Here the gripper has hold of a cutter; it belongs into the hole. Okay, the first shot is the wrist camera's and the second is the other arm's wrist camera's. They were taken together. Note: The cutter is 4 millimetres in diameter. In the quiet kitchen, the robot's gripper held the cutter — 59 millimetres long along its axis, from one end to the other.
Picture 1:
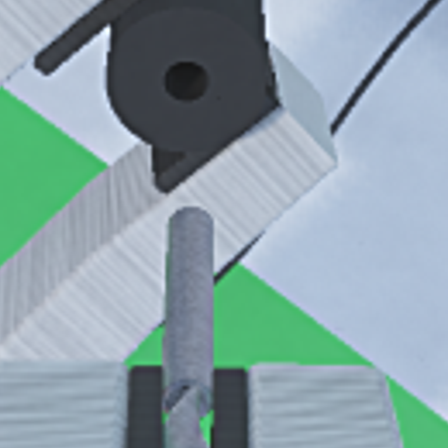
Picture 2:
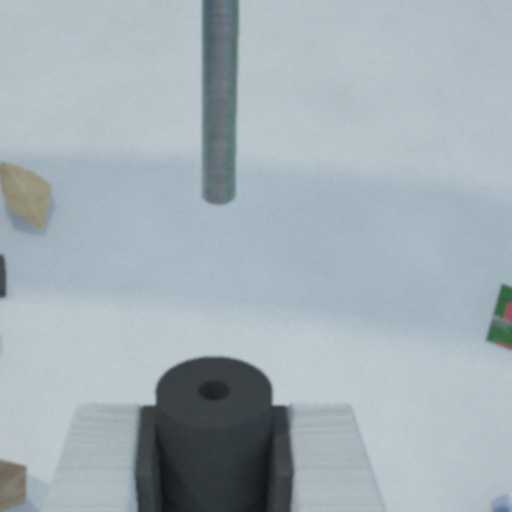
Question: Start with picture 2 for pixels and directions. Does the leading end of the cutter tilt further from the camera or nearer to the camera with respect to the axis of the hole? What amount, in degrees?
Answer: 0.0°
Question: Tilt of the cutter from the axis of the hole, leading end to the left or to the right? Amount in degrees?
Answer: 0.0°
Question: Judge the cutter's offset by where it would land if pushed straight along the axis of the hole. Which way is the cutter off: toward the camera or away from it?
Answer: Away from the camera, 0.6 mm.
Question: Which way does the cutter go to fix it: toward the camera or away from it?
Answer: Toward the camera, 0.6 mm.
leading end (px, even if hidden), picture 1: [190, 224]
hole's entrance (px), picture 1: [186, 81]
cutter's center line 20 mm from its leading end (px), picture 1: [188, 354]
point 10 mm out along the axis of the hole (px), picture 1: [185, 127]
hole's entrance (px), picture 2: [214, 390]
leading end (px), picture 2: [218, 199]
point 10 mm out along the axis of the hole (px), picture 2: [214, 328]
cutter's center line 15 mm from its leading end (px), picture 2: [219, 79]
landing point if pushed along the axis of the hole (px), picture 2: [217, 387]
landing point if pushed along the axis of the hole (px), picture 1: [194, 81]
